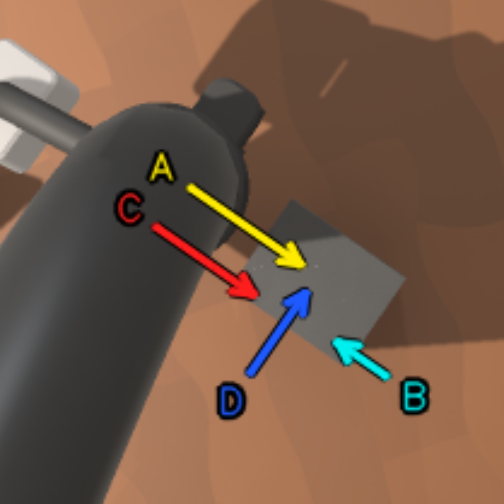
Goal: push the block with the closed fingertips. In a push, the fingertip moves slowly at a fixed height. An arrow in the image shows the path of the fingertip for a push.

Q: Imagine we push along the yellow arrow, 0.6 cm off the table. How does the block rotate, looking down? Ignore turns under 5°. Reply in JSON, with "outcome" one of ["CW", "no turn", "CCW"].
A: {"outcome": "no turn"}
